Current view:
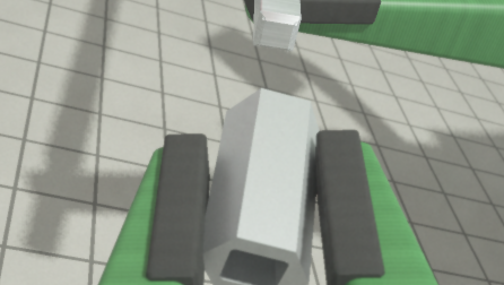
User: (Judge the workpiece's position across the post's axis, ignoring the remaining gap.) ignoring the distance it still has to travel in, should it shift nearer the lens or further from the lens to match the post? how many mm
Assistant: nearer the lens, 1.9 mm

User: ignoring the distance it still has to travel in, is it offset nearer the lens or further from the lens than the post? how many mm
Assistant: further from the lens, 1.9 mm

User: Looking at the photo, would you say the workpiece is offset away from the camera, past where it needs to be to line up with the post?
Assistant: Yes

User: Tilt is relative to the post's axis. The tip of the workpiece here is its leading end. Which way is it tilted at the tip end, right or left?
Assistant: right

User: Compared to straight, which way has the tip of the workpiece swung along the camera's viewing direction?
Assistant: Toward the camera

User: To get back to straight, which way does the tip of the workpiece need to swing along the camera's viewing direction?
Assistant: Away from the camera

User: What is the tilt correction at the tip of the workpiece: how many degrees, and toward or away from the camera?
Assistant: 7° away from the camera

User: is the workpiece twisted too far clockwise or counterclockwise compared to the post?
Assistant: clockwise

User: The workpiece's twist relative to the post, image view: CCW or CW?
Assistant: CW
